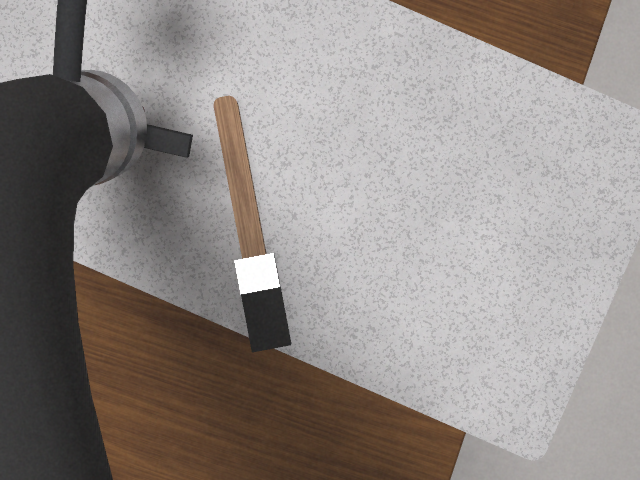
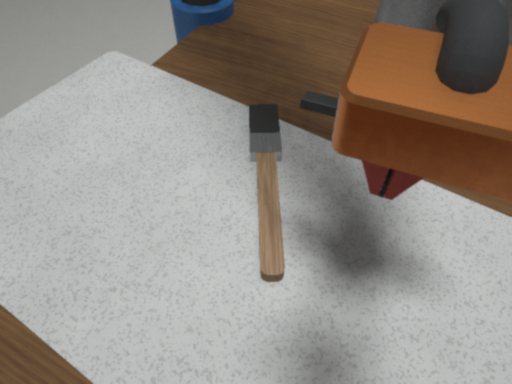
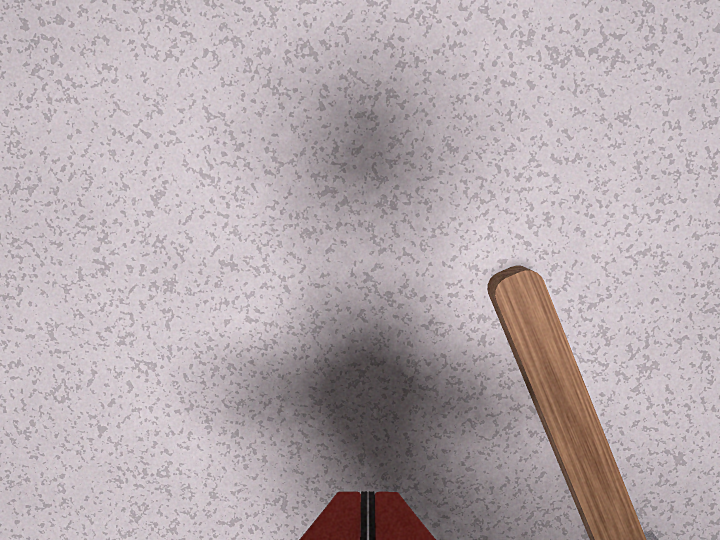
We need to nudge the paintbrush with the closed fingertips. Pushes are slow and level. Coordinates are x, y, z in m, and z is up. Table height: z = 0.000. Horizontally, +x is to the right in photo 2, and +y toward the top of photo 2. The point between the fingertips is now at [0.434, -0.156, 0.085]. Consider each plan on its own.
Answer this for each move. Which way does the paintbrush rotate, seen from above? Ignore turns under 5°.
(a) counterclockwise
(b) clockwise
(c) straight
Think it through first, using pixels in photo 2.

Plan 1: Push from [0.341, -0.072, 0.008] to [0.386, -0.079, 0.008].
Center of mass: [266, 168]
Path: [237, 172] to [287, 179]
Looking along the push, its line passes 0.011 m right of the center of mass.
Pushing on the right turns it counterclockwise.
Answer: a

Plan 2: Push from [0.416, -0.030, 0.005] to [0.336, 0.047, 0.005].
Center of mass: [266, 168]
Path: [315, 142] to [235, 93]
Looking along the push, its line passes 0.059 m right of the center of mass.
Pushing on the right turns it counterclockwise.
Answer: a

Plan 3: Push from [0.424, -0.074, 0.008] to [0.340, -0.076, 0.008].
Center of mass: [266, 168]
Path: [329, 174] to [235, 175]
Looking along the push, its line passes 0.010 m left of the center of mass.
Pushing on the left turns it clockwise.
Answer: b

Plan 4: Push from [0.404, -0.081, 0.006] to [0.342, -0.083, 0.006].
Center of mass: [266, 168]
Path: [307, 182] to [237, 183]
Looking along the push, its line passes 0.017 m left of the center of mass.
Pushing on the left turns it clockwise.
Answer: b

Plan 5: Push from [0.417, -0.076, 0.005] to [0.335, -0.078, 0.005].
Center of mass: [266, 168]
Path: [321, 178] to [229, 179]
Looking along the push, its line passes 0.012 m left of the center of mass.
Pushing on the left turns it clockwise.
Answer: b

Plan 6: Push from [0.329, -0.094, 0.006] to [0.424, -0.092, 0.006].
Center of mass: [266, 168]
Path: [223, 193] to [331, 192]
Looking along the push, its line passes 0.028 m right of the center of mass.
Pushing on the right turns it counterclockwise.
Answer: a
